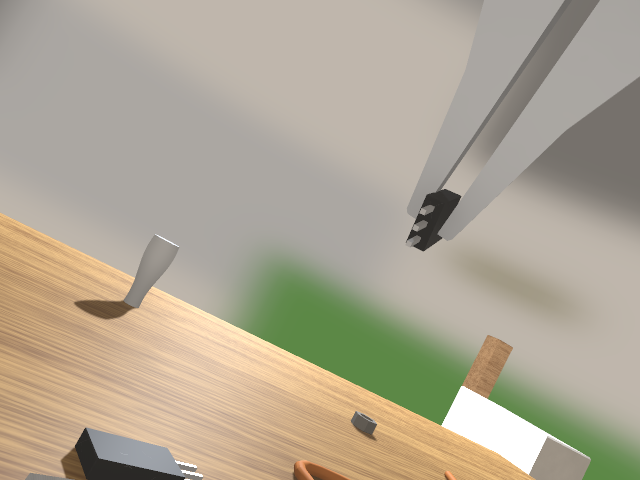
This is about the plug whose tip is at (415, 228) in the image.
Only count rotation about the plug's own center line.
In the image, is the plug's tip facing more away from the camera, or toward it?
Toward
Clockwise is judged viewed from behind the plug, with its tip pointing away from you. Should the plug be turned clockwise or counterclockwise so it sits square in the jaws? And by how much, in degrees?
10° counterclockwise
